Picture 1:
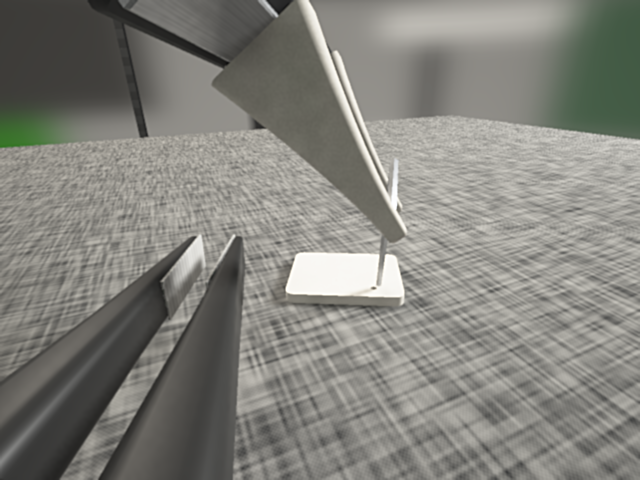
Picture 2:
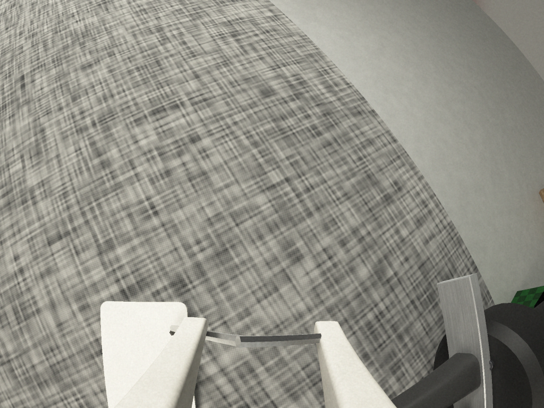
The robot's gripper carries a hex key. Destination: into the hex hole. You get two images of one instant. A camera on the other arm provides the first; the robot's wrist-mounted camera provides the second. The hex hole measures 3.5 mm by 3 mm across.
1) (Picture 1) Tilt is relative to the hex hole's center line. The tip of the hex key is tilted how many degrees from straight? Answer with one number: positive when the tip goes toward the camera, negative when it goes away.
-21°
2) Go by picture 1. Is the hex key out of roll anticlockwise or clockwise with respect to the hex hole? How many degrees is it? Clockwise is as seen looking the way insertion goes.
Hard to tell from this view: somewhere between 16° clockwise and 19° anticlockwise. A closer look or another angle would help.
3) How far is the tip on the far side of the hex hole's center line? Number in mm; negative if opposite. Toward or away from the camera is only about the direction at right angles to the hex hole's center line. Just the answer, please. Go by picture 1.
-0.1
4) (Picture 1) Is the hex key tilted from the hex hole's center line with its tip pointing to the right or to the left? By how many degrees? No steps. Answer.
left, 2°
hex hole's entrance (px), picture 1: (373, 288)
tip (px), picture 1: (378, 284)
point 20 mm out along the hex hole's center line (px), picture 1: (375, 250)
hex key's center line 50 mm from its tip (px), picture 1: (388, 203)
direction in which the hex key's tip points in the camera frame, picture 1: [0.04, 0.69, 0.72]
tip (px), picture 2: (172, 328)
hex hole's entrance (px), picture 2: (173, 332)
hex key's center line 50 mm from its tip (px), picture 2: (216, 336)
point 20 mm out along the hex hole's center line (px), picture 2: (167, 336)
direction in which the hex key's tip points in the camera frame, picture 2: [-0.53, 0.32, 0.79]
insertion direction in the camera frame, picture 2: [-0.19, 0.33, 0.92]
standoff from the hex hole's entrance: 2.3 mm
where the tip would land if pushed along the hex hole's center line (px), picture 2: (173, 327)
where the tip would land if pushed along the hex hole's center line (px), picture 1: (378, 288)
